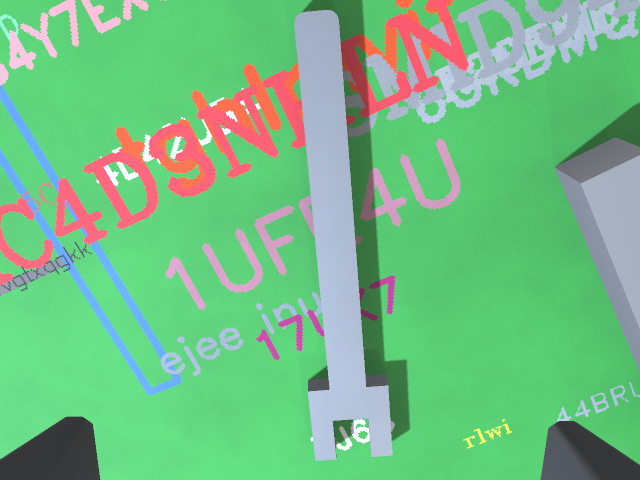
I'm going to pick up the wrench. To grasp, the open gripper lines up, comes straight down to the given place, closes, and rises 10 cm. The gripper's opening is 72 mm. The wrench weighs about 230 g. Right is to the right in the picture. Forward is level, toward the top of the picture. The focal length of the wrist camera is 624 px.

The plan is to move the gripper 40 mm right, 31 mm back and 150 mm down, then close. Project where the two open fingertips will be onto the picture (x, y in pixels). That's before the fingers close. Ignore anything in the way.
(331, 276) and (509, 278)

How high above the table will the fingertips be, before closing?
2 mm

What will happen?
A finger hits the wrench on the way in.

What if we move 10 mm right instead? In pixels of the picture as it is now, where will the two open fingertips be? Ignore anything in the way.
(157, 457) and (603, 461)
